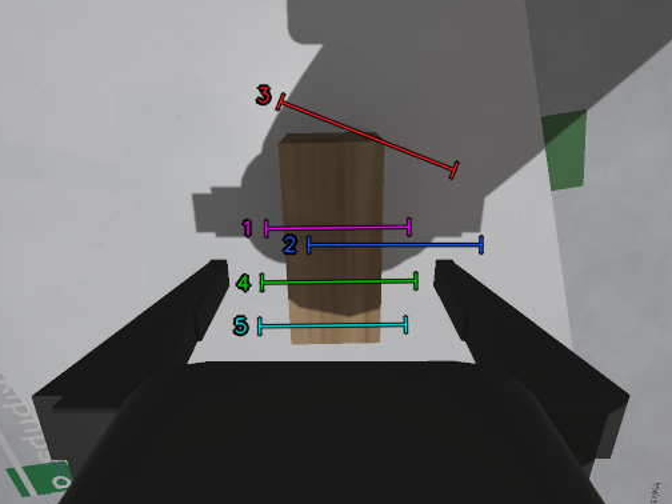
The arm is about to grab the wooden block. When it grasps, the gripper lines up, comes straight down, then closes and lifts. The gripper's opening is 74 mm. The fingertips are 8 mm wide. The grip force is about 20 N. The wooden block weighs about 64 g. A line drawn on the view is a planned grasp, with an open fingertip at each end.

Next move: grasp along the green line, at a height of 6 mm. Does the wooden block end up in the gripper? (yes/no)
yes
